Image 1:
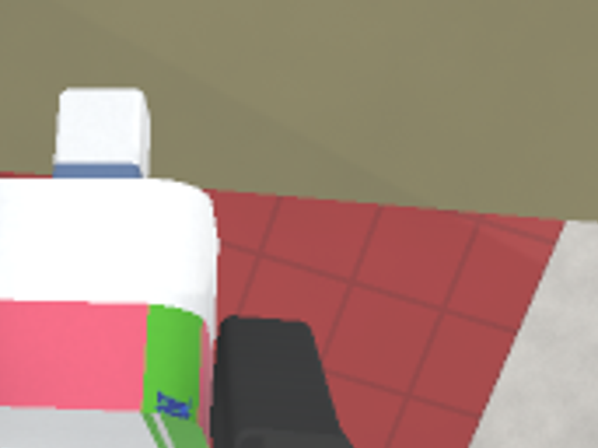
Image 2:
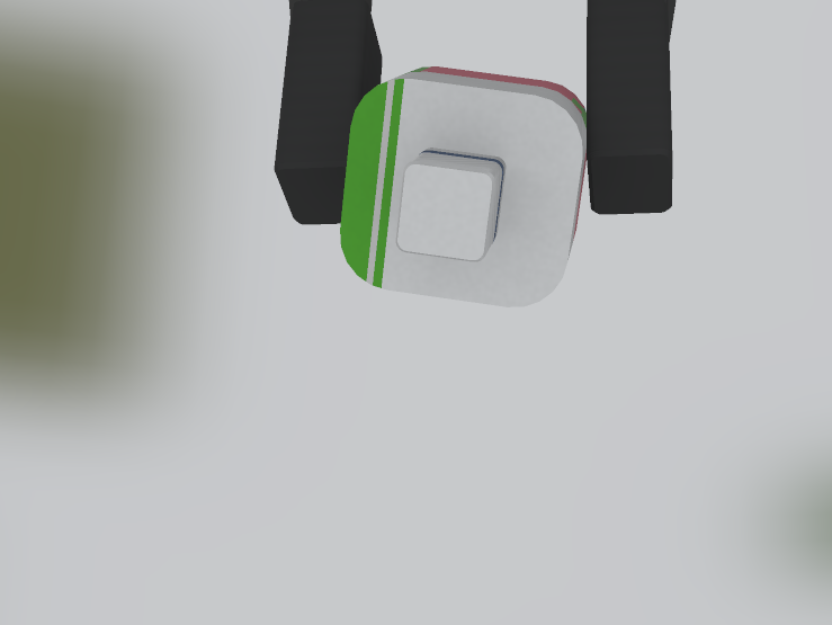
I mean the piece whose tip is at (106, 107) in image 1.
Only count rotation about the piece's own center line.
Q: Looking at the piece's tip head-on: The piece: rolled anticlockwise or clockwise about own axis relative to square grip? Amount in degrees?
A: Clockwise, 10 degrees
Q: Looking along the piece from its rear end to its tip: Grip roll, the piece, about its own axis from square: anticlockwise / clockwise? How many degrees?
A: Anticlockwise, 10 degrees
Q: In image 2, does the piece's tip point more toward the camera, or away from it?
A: Toward
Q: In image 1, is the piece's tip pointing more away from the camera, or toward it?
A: Away
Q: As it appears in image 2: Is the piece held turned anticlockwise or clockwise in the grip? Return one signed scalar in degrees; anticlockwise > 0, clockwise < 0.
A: -10
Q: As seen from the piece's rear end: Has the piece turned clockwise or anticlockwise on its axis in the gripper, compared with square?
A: Anticlockwise
